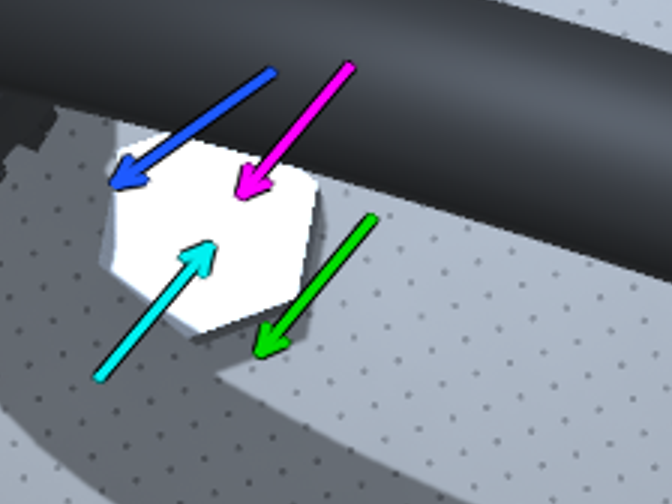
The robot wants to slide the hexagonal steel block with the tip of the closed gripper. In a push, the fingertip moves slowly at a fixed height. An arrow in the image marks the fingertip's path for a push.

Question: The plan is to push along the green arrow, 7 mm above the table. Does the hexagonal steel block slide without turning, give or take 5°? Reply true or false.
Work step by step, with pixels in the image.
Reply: The push goes from [371, 218] to [260, 352].
In the image, it goes mostly down.
The center of mass is at [212, 229]. Projected to the push's height, it's at [215, 233].
The push's line passes right of the center of mass.
Pushing down, right of the center of mass, turns it clockwise.
Answer: false
